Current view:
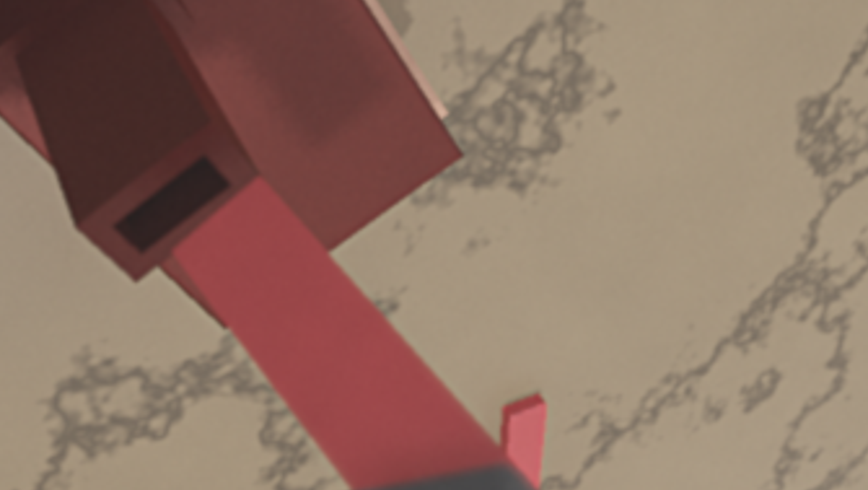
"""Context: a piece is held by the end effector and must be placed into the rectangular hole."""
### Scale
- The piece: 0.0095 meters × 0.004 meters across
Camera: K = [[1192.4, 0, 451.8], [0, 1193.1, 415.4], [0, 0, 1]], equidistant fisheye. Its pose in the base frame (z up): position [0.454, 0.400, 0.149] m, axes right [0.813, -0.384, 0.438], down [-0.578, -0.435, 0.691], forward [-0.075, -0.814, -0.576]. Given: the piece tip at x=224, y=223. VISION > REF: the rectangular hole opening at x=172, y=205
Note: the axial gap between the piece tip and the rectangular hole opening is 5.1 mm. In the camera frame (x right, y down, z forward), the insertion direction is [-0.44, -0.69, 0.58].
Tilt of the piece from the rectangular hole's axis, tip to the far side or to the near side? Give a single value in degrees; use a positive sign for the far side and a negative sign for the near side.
-3

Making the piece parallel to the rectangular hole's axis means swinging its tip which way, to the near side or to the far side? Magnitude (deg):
3° to the far side

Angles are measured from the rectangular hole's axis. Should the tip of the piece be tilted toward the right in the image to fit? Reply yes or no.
yes

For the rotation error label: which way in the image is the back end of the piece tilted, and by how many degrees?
Right, 8°

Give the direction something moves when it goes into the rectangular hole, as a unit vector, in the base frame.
[0.00, 0.00, -1.00]

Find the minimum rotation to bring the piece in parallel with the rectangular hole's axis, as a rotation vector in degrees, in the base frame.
[-5, -7, 0]

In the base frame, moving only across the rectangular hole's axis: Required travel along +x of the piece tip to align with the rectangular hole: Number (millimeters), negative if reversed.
-3

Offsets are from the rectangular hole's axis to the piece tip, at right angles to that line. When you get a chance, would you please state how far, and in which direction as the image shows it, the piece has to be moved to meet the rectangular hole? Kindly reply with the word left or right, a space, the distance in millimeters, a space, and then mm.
left 3 mm

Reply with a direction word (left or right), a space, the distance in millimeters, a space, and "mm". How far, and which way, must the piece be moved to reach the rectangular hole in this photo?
left 3 mm

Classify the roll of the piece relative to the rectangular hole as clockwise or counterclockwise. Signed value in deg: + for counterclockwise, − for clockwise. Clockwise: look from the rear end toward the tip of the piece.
-2

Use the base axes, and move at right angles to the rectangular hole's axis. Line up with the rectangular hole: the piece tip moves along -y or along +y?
+y

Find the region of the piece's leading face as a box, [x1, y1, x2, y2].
[175, 179, 272, 267]

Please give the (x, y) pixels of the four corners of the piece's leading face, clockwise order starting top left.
x=175, y=248, x=256, y=179, x=272, y=199, x=194, y=267

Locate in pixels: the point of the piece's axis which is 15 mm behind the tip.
x=314, y=333

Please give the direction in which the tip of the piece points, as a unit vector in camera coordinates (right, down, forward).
[-0.56, -0.65, 0.51]

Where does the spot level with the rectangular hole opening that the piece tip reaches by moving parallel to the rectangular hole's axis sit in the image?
x=206, y=188
